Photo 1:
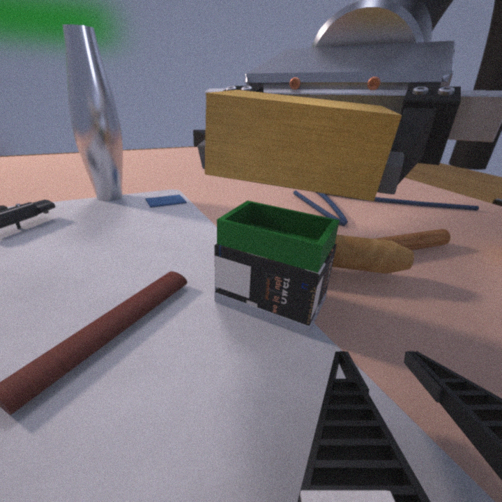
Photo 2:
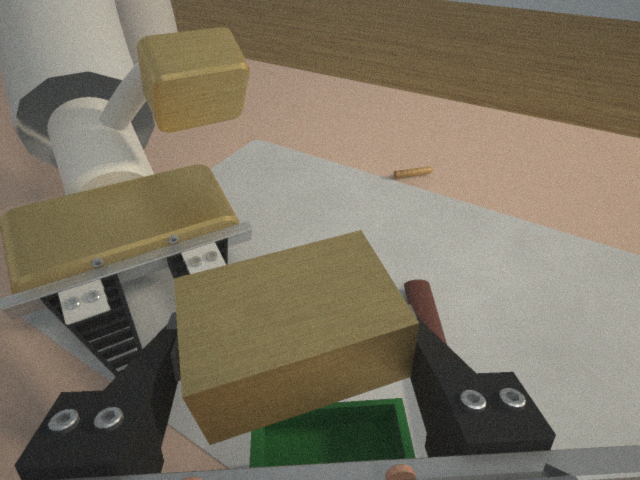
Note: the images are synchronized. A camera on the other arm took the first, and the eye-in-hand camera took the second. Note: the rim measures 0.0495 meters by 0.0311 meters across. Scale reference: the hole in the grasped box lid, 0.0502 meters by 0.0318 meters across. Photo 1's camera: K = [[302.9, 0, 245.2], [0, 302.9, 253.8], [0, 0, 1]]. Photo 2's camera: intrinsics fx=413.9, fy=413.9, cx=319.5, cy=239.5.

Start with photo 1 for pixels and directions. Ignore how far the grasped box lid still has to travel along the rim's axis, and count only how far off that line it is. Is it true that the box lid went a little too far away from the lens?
No

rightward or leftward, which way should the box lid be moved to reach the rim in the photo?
leftward

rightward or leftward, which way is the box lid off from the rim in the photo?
rightward

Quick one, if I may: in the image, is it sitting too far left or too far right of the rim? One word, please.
right

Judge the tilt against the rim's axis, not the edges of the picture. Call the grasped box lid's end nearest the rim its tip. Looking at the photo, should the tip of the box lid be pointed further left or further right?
It should be pointed further right.

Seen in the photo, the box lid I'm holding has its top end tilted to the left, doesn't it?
No

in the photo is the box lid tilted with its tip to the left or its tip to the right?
left
